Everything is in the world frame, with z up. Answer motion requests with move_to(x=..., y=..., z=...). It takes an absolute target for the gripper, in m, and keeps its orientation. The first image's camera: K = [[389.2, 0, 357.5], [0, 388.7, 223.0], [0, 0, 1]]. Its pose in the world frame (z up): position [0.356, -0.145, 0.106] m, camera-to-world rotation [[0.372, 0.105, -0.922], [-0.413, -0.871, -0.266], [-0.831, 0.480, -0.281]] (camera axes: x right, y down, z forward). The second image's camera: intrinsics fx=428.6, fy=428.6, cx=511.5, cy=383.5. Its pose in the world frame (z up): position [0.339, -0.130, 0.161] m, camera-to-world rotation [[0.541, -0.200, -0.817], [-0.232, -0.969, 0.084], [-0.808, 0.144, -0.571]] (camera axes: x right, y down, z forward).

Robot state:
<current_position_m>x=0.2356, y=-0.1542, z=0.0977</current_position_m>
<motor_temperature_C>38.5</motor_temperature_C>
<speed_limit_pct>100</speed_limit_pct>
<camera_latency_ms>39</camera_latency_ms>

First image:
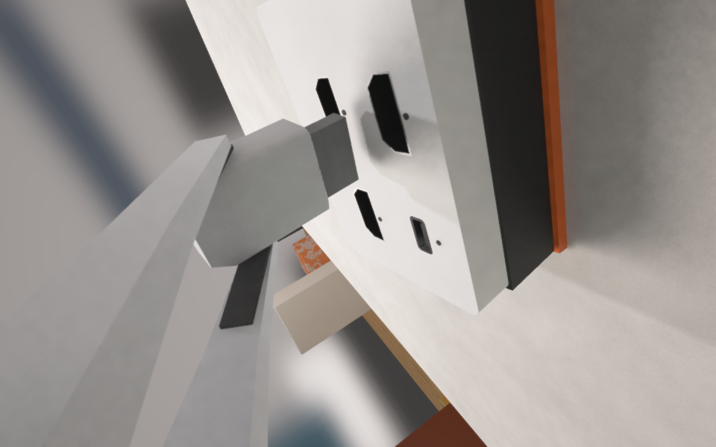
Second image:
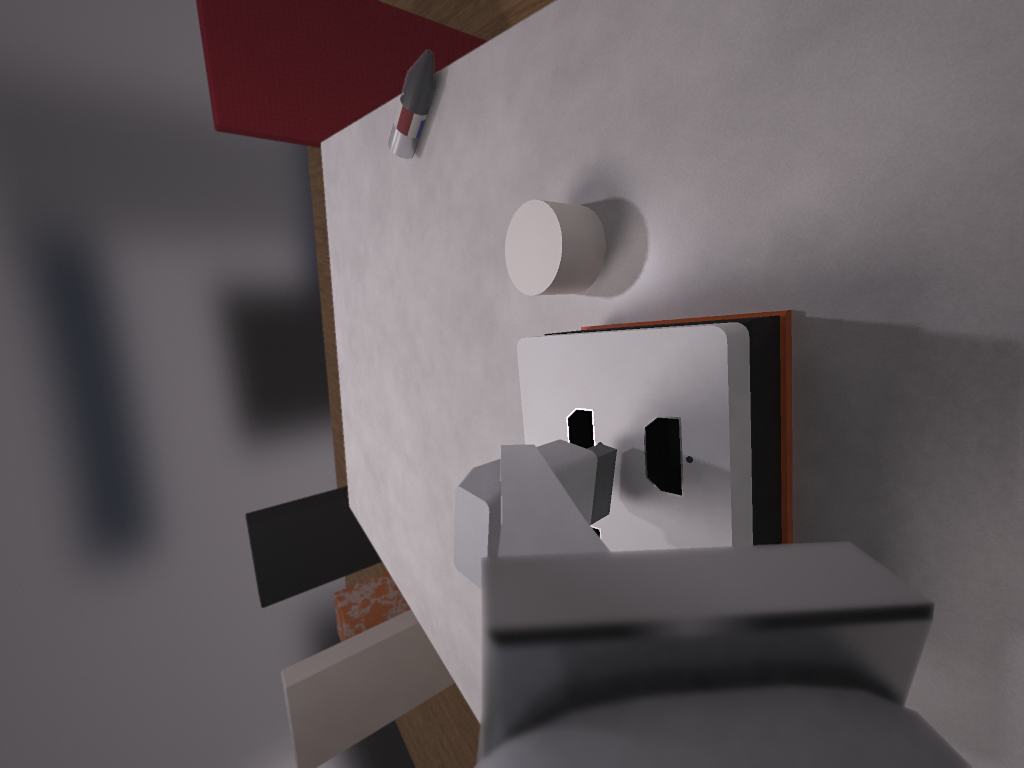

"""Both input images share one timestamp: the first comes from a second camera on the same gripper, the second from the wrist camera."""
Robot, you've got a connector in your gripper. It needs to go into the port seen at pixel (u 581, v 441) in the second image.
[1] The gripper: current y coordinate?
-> -0.1542 m

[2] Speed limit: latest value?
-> 100%

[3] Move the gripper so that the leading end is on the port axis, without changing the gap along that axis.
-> move_to(x=0.2261, y=-0.1428, z=0.0993)
